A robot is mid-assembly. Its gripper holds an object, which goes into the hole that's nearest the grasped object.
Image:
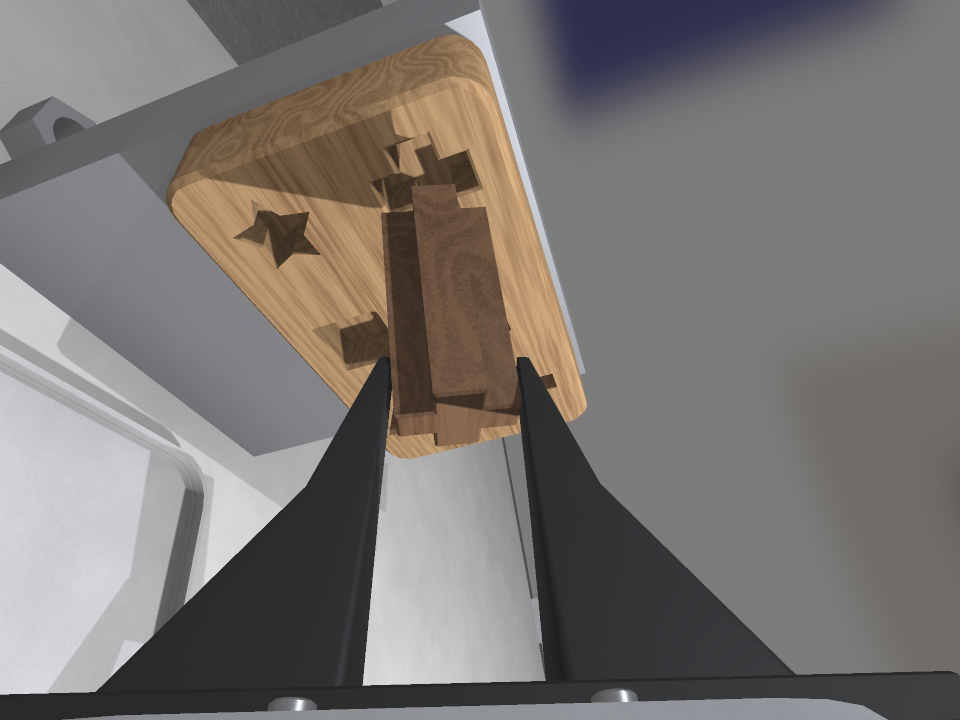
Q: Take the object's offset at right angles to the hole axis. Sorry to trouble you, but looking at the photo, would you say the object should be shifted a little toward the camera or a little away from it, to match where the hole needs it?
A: away
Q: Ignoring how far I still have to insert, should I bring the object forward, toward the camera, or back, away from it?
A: I should bring it back.
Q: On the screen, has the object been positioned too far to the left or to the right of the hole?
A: It has been positioned too far to the right.
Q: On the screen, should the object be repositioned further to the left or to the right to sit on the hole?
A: It should be repositioned further to the left.
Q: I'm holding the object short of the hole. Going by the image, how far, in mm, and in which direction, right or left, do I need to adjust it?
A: 2 mm, left
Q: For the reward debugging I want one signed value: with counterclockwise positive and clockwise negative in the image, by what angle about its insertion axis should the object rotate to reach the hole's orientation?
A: 20.2°
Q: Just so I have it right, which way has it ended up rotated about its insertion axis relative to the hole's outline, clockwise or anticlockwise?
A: Clockwise
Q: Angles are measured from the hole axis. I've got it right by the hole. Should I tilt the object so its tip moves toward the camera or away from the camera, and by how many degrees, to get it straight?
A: Tip away from the camera, 9.8°
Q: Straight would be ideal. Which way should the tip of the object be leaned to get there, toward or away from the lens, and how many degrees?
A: Away from the lens, 9.8°
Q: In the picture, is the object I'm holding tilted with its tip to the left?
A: Yes
